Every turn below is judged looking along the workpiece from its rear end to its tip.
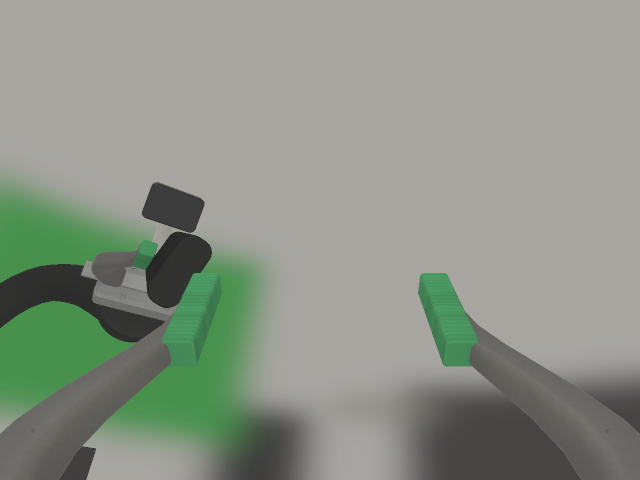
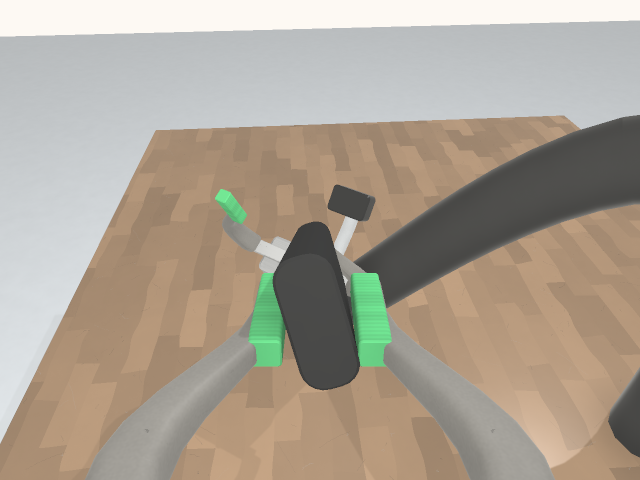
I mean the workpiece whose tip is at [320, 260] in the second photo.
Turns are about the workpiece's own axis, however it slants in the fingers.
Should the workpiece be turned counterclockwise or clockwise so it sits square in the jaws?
Clockwise
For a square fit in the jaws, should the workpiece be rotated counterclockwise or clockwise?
Clockwise
